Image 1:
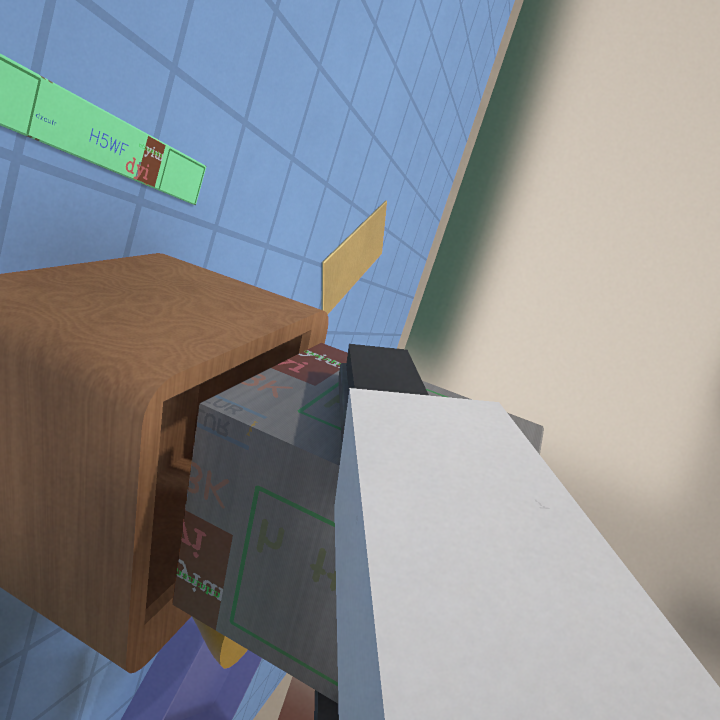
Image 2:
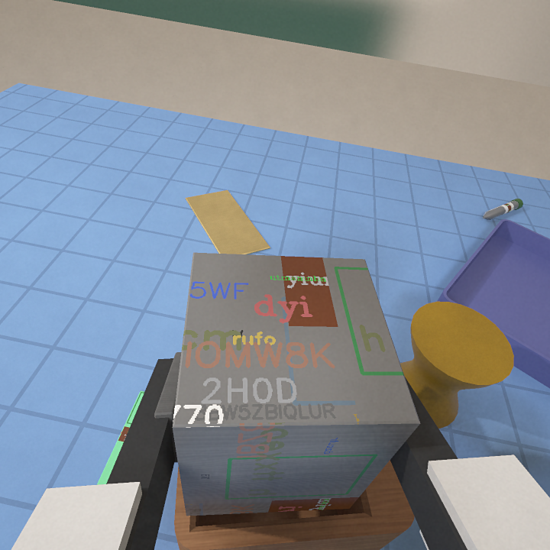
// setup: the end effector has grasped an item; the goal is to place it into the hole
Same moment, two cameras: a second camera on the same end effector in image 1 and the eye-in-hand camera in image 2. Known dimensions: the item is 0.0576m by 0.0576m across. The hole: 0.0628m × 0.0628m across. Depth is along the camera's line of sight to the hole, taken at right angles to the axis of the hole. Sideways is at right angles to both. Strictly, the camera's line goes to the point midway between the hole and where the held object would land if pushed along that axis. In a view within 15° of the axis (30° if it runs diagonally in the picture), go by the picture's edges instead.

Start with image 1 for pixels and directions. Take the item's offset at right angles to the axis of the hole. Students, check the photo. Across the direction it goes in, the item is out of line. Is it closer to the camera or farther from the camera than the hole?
Closer

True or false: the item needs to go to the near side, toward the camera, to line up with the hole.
False

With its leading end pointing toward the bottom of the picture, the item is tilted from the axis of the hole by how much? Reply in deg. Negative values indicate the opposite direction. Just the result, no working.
0.0

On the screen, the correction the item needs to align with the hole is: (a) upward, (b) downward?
(b) downward

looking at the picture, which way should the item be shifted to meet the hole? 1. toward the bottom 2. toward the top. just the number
1

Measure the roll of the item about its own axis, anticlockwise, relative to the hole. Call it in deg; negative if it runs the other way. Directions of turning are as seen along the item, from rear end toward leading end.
-1.7

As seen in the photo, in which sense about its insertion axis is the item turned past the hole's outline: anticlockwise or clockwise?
clockwise

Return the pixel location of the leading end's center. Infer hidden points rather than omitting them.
(253, 459)

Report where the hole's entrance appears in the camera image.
(237, 460)

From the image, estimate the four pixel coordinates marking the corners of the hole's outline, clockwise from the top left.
(169, 406), (307, 336), (277, 492), (150, 614)

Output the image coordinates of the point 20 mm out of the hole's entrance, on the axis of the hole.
(296, 489)

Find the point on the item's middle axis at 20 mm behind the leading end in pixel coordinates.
(315, 488)

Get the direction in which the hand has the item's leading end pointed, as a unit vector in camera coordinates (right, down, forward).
[-0.90, -0.34, 0.28]

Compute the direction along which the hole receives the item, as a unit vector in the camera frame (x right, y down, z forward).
[-0.90, -0.34, 0.28]

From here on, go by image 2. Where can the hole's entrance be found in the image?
(275, 432)

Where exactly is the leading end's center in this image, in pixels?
(265, 431)

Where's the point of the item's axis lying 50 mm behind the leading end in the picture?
(281, 363)

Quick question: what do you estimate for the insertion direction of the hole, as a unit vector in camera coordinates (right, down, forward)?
[-0.11, 0.71, 0.70]

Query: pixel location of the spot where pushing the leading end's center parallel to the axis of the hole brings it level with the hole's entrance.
(264, 438)

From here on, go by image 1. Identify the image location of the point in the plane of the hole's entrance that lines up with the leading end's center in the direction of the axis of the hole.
(235, 450)
